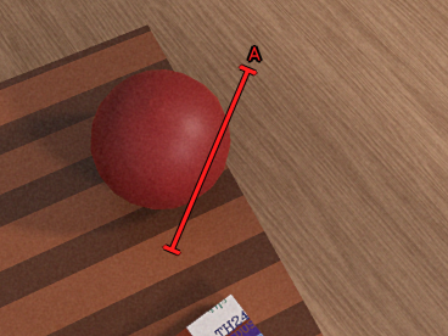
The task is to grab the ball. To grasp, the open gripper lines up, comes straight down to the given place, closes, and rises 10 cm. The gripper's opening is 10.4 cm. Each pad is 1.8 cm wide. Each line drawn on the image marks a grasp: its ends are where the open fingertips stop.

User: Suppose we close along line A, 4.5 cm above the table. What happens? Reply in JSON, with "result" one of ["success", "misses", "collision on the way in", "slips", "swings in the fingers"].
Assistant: {"result": "slips"}
